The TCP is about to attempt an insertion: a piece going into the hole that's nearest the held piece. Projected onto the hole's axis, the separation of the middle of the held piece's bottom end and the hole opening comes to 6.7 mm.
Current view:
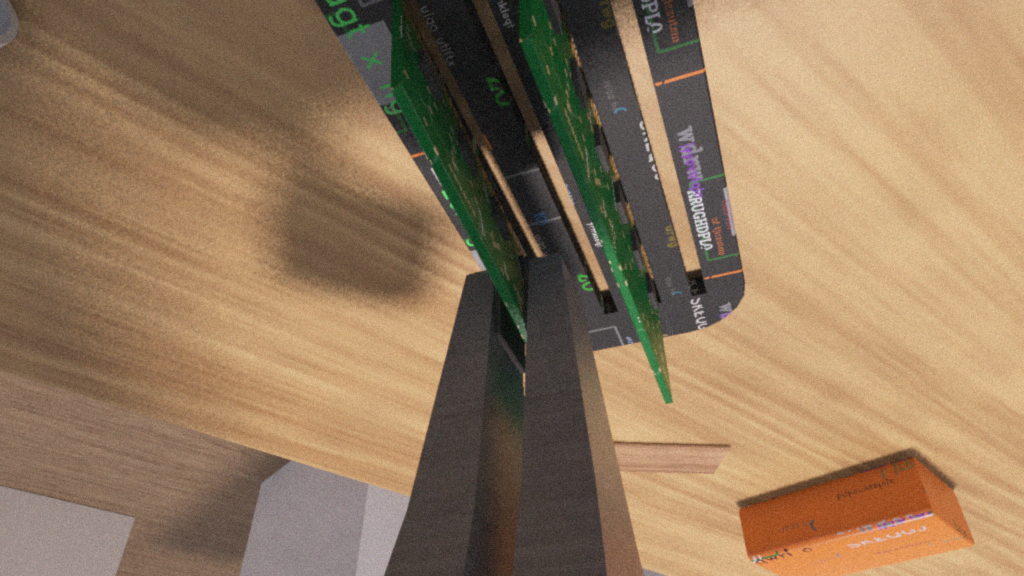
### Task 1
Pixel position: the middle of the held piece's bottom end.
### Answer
(504, 221)

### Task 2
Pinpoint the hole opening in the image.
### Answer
(501, 190)

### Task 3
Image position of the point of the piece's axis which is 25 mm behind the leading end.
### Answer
(521, 305)

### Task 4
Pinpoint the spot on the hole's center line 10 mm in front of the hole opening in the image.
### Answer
(500, 227)

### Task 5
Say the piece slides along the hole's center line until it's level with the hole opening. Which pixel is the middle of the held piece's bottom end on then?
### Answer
(504, 197)

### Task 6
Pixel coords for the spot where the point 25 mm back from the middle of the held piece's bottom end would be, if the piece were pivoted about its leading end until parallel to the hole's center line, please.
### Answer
(502, 326)

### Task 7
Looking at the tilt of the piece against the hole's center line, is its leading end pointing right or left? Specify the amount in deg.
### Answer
Left, 7°

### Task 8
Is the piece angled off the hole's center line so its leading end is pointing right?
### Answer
No

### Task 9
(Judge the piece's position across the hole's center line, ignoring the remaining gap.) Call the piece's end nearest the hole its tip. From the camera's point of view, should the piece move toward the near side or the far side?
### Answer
Toward the near side.

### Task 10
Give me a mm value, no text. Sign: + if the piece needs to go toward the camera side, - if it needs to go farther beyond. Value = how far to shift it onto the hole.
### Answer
1.7

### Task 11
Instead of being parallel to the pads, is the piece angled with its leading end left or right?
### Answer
Left

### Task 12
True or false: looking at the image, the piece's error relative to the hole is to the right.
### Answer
True

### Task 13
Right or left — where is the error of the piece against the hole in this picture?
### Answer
Right

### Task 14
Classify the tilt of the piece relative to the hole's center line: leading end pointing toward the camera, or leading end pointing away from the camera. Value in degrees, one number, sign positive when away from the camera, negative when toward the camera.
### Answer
+12

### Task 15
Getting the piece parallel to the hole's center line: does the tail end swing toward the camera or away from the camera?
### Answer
Away
